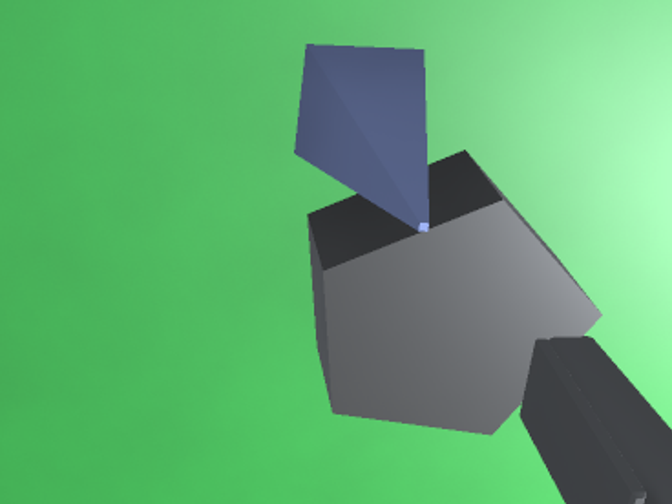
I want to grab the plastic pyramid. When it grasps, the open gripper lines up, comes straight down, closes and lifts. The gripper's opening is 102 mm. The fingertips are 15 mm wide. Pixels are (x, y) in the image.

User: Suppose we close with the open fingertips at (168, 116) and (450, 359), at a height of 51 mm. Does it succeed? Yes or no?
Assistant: No
